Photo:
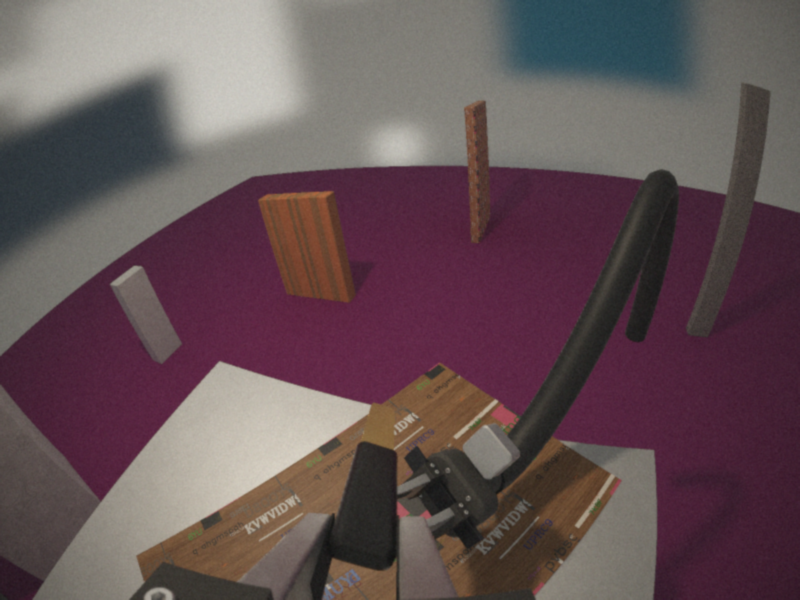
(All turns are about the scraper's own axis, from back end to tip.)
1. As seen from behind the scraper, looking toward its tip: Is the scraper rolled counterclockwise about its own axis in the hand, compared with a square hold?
No
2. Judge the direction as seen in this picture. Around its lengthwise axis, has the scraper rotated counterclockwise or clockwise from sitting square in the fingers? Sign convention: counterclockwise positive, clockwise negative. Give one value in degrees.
-18
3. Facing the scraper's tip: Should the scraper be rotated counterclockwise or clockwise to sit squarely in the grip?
Clockwise
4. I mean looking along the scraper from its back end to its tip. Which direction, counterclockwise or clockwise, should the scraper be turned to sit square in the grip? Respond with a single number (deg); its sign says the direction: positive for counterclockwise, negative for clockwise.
18
